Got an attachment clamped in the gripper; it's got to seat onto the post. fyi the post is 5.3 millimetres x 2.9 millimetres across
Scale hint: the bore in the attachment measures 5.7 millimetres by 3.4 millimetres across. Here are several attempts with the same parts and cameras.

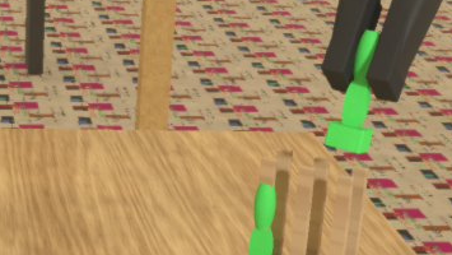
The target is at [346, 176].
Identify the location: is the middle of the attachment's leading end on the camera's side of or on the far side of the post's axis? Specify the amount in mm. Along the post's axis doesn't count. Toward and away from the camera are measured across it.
3 mm to the camera's side
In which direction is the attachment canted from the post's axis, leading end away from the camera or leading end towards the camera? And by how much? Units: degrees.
10° towards
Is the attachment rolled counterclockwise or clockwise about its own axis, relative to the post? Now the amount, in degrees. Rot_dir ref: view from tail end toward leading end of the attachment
3° counterclockwise

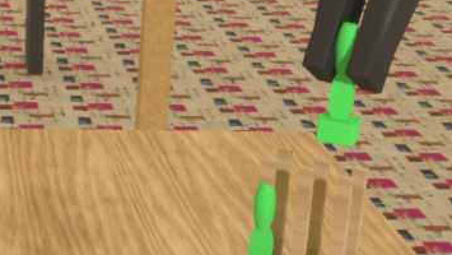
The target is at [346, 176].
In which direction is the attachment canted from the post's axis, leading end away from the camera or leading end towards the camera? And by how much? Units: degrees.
0°
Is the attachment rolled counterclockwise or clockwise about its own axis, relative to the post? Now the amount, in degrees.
11° counterclockwise

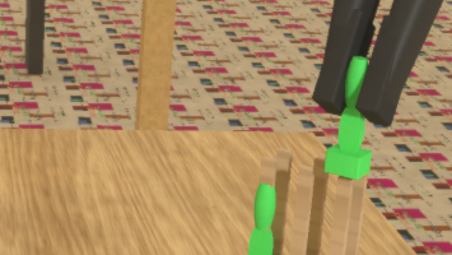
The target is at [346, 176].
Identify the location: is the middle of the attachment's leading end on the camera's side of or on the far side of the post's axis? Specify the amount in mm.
0 mm
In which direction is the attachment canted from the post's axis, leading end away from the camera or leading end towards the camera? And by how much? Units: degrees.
0°
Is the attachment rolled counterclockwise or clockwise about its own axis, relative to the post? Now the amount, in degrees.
0°

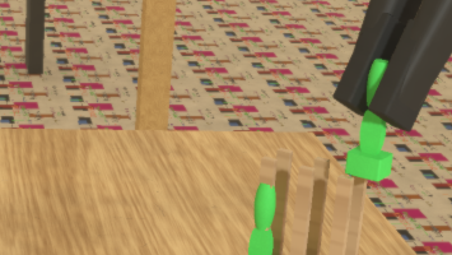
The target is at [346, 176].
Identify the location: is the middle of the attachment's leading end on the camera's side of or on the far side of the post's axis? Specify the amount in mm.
4 mm to the far side
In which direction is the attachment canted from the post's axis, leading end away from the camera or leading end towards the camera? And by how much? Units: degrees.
0°
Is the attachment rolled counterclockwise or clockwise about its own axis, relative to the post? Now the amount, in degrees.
2° clockwise

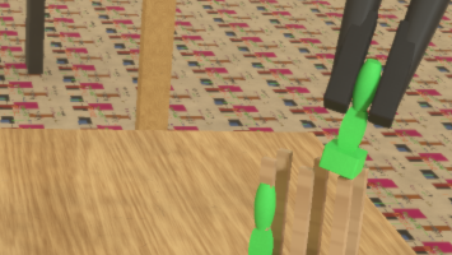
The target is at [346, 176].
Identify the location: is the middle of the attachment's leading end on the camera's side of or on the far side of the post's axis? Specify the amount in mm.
1 mm to the far side
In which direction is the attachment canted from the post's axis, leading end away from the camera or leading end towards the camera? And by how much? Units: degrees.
4° away
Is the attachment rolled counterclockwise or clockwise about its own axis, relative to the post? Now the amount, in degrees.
6° counterclockwise

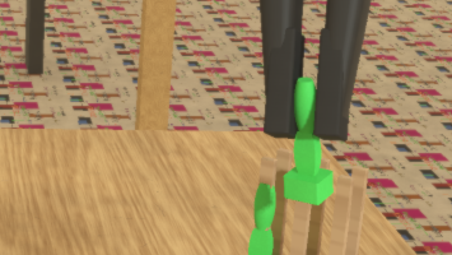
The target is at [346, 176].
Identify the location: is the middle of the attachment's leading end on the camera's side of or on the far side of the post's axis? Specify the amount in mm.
31 mm to the camera's side
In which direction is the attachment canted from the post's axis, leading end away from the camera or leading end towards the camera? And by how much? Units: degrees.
7° away
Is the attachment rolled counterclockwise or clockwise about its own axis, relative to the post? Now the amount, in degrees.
3° clockwise

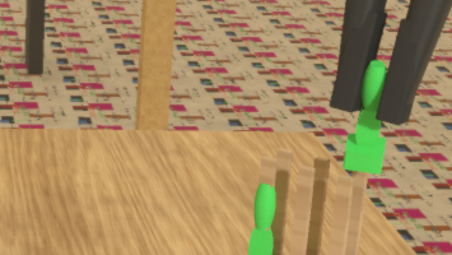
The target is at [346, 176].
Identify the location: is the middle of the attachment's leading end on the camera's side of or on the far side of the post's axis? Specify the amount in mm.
2 mm to the camera's side
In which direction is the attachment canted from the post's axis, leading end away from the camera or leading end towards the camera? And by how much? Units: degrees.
19° away
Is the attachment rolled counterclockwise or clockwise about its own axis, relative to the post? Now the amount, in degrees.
20° counterclockwise

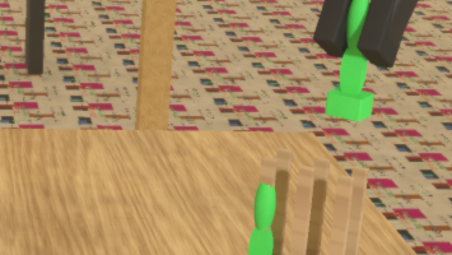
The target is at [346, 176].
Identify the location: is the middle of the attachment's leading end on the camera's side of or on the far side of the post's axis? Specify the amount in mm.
1 mm to the far side
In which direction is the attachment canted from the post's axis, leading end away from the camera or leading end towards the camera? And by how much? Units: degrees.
0°
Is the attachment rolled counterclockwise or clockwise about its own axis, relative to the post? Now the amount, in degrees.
0°
